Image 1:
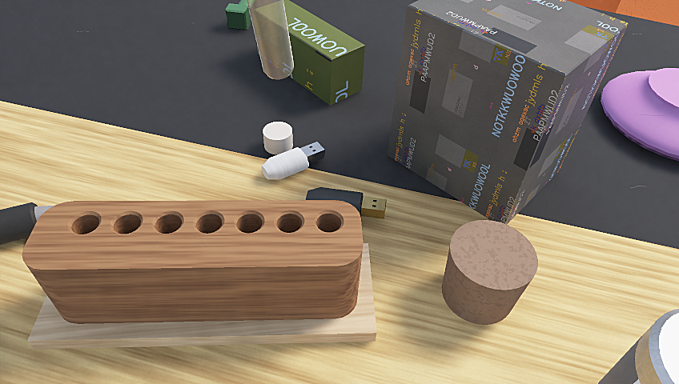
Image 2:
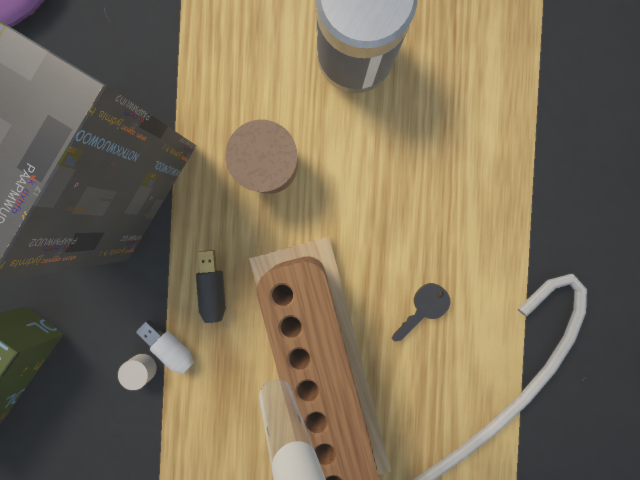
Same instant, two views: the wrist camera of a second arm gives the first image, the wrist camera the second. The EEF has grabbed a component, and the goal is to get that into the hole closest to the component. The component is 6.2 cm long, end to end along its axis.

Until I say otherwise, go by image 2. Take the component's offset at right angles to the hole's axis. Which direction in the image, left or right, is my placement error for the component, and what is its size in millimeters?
Right, 1.2 mm
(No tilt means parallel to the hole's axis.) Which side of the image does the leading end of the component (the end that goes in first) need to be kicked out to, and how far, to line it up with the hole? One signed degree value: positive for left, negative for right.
-14°
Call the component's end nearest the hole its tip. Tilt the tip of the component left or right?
Right
